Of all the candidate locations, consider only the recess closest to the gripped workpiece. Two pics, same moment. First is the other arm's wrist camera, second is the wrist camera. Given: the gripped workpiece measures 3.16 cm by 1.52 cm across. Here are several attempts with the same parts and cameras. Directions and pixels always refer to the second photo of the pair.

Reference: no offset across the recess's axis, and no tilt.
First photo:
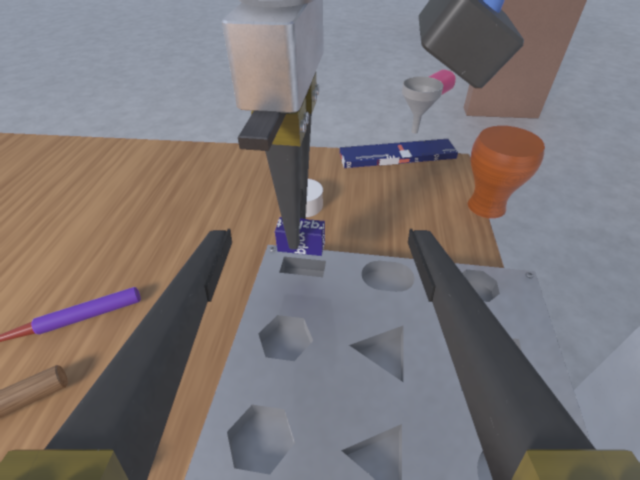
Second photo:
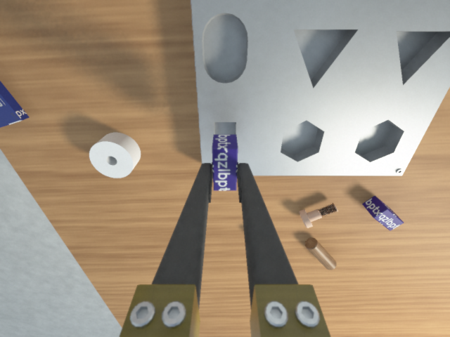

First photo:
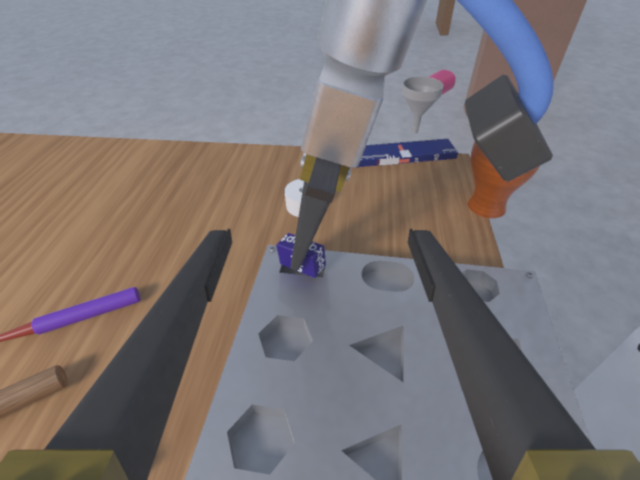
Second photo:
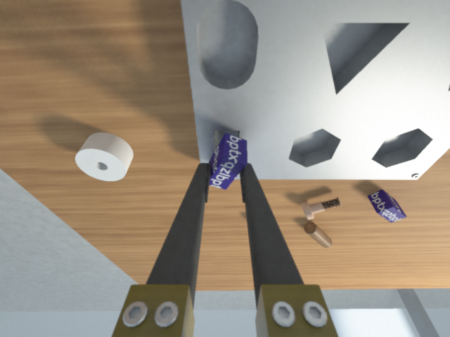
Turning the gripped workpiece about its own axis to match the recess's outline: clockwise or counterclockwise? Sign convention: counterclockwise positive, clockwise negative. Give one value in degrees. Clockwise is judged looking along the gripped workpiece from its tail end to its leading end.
23
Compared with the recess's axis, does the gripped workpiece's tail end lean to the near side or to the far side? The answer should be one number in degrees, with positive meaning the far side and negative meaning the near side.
4
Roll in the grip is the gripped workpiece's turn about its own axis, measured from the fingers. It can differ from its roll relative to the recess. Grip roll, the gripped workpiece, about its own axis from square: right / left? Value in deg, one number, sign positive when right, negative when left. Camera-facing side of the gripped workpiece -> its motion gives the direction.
23
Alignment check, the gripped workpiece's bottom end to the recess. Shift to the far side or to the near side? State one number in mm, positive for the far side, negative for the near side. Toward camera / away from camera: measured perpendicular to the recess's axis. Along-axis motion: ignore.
0.1
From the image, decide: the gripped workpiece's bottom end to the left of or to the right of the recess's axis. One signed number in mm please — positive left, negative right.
0.0
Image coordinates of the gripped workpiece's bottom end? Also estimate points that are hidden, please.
[226, 151]
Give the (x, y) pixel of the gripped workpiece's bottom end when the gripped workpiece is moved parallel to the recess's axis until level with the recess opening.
[226, 149]
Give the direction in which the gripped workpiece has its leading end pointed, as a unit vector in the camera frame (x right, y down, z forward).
[0.06, -0.77, 0.63]

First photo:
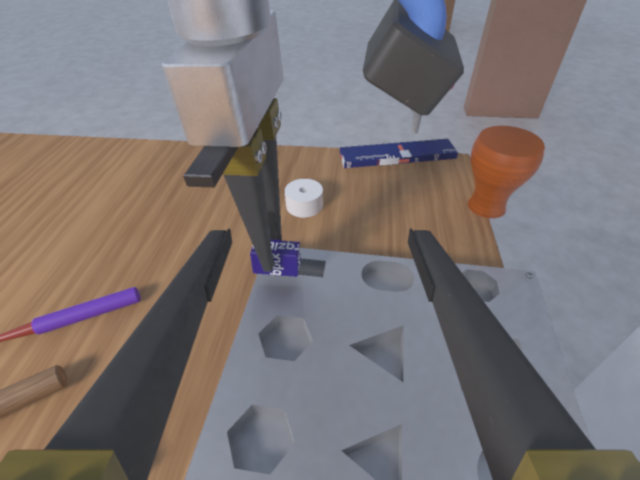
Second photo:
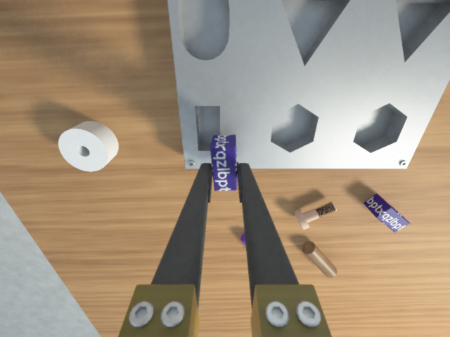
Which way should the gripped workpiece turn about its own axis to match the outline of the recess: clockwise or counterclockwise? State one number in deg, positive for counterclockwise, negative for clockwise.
-3
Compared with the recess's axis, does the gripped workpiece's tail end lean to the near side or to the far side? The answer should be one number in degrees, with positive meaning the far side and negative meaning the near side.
-1
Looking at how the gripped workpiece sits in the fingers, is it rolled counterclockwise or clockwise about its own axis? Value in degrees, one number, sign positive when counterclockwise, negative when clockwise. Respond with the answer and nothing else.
3
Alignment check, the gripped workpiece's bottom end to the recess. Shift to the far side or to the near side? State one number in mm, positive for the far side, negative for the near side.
-14.7
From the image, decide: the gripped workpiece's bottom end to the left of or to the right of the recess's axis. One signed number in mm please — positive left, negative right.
-13.9
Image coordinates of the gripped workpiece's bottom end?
[225, 155]
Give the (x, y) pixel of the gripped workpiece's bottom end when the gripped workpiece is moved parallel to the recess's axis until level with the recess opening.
[225, 150]
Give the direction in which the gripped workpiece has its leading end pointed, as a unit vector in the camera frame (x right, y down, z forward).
[0.05, -0.47, 0.88]

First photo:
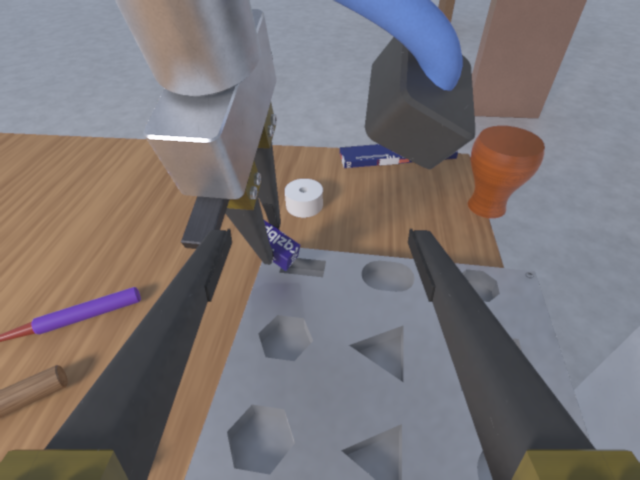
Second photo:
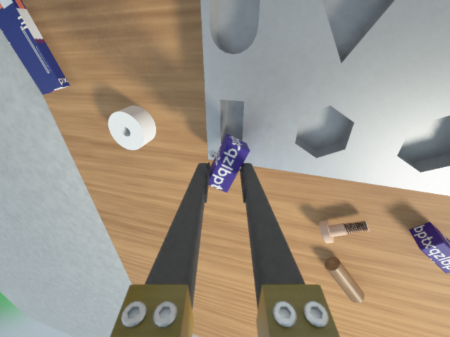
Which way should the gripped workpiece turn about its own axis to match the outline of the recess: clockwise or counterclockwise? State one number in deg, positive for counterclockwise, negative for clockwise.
25
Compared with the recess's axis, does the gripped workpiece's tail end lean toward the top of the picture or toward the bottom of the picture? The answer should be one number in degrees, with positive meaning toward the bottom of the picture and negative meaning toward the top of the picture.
-11
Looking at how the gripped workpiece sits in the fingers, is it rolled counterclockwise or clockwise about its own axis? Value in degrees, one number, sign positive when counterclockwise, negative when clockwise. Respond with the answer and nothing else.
-26
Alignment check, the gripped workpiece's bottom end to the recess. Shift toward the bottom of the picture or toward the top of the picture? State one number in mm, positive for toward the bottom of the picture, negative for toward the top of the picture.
-20.3
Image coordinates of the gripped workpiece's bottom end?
[226, 157]
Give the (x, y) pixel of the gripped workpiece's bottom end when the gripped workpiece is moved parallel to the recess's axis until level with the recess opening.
[231, 149]
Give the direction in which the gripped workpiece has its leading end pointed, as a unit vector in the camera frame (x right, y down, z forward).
[-0.02, -0.36, 0.93]

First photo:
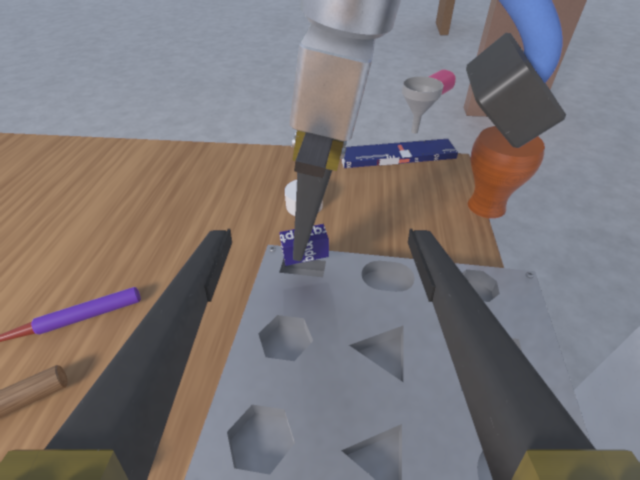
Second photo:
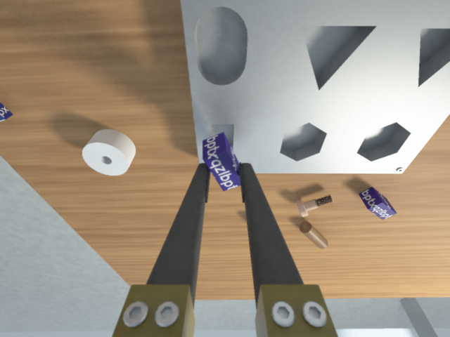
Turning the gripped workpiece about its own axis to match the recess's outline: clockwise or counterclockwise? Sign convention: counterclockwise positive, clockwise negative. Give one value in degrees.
-22
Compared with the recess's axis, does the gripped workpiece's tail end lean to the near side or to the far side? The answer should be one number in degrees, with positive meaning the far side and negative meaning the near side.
-1
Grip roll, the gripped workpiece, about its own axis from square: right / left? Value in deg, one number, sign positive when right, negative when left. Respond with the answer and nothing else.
-22
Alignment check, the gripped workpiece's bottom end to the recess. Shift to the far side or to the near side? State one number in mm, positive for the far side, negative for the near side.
2.5
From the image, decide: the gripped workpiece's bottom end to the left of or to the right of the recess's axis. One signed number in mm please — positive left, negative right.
-0.1
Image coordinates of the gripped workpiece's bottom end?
[222, 152]
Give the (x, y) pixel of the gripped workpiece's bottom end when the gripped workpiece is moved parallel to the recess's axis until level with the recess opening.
[222, 140]
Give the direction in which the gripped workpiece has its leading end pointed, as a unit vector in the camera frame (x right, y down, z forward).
[-0.09, -0.67, 0.74]
